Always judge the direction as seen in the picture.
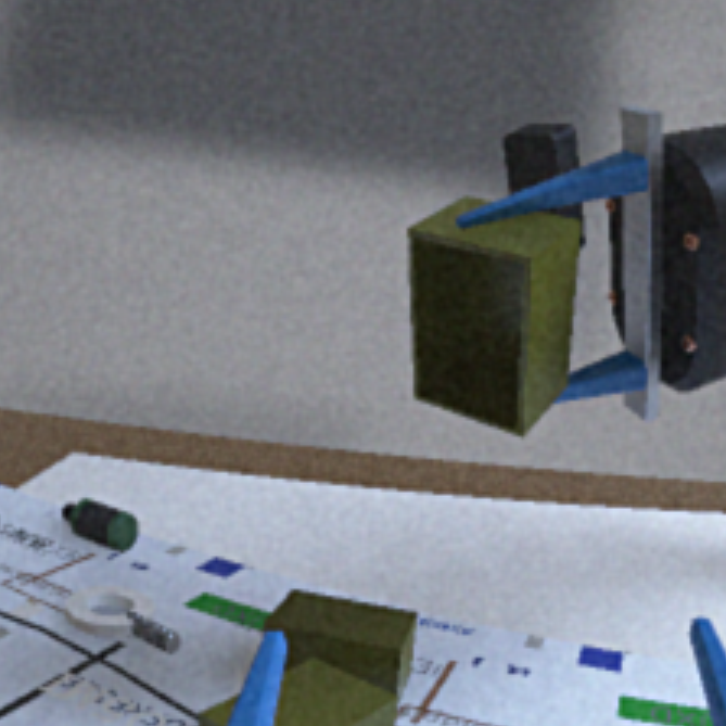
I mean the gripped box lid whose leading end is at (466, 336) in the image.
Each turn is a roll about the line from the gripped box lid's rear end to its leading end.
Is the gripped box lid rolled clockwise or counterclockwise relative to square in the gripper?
clockwise
